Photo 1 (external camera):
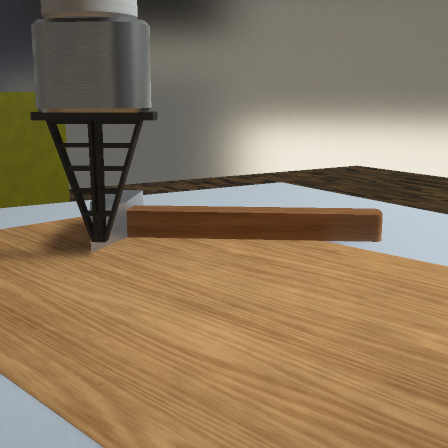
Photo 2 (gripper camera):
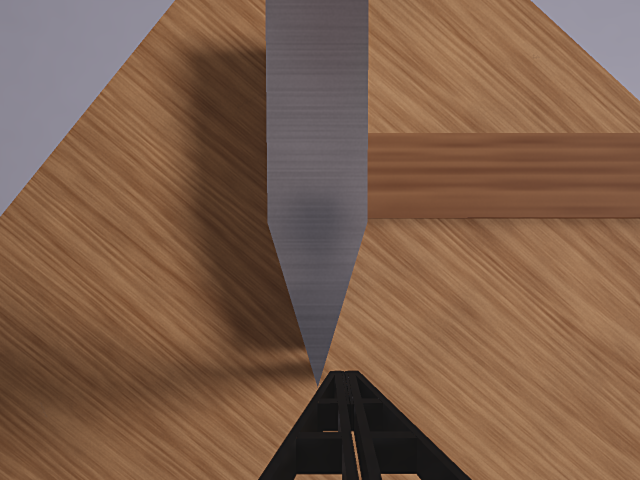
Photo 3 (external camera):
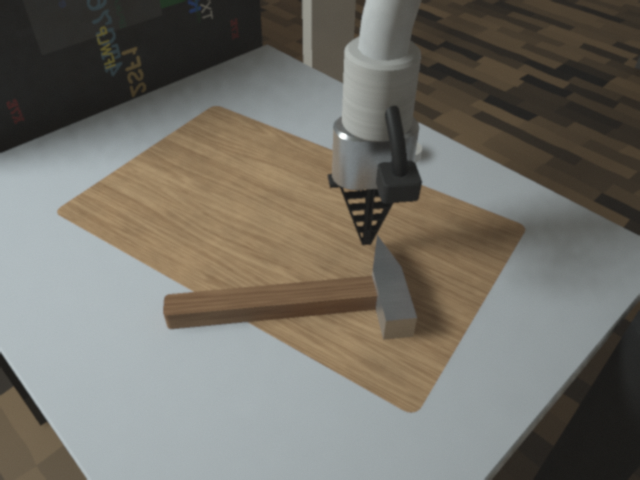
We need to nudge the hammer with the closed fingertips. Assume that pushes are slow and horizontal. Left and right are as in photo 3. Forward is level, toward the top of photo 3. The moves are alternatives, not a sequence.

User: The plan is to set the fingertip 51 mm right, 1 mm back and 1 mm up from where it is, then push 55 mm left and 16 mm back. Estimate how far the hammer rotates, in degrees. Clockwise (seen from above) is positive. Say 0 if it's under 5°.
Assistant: -20

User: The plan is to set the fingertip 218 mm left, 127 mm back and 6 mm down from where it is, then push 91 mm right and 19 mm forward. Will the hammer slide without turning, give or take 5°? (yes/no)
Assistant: yes

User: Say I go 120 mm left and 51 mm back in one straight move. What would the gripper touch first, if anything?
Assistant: Nothing

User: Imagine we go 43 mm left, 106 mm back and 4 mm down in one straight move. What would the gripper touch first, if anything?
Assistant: The hammer

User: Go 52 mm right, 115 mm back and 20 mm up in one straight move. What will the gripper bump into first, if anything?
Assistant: The hammer

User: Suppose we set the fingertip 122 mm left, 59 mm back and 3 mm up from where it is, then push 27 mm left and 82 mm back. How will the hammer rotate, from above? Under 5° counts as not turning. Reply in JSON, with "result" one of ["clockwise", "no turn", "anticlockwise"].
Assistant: {"result": "anticlockwise"}

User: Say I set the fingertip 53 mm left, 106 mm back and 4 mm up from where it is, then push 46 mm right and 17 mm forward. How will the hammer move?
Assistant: It slides, and turns clockwise by about 10° (seen from above).

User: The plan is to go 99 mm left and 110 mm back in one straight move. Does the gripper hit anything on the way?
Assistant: Yes

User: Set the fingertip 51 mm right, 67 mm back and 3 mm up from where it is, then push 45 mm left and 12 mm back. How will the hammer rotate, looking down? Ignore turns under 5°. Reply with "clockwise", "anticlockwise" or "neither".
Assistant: neither

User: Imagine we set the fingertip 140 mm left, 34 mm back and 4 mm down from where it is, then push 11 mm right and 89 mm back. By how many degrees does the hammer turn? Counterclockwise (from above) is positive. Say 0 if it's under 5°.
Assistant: 18

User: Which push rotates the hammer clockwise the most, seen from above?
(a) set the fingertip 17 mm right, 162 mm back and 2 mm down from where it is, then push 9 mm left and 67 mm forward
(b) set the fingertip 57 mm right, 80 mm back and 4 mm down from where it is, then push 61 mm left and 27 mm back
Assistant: (b)

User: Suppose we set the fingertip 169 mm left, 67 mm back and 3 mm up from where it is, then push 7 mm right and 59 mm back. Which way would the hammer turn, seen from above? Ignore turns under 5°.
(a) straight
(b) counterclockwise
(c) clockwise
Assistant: b

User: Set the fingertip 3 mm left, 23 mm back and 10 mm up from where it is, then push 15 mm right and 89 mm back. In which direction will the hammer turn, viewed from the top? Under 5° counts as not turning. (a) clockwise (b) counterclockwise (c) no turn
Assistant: b
